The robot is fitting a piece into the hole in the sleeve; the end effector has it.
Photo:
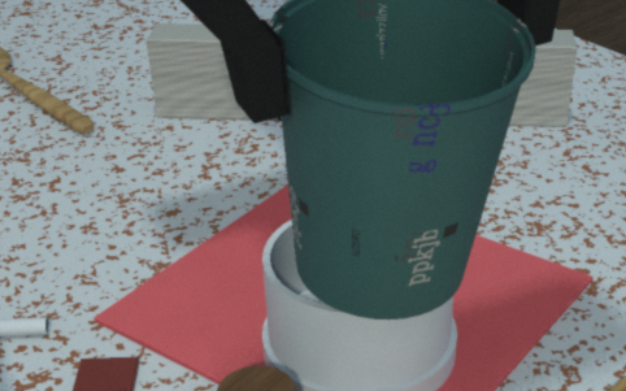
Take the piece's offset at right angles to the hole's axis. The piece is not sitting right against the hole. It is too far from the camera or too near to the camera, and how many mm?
Too near to the camera, by 11.4 mm.
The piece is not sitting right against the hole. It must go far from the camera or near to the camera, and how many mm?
Far from the camera, by 11.4 mm.
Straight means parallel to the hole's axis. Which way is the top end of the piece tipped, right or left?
It's tipped right.
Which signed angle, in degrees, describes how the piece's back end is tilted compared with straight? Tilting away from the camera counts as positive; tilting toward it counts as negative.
-4.8°
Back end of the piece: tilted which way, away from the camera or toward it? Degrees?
Toward the camera, 4.8°
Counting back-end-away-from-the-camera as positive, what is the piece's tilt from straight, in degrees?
-4.8 degrees
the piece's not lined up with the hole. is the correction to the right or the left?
to the left
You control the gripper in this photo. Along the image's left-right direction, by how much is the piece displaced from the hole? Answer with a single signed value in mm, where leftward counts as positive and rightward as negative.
-6.2 mm
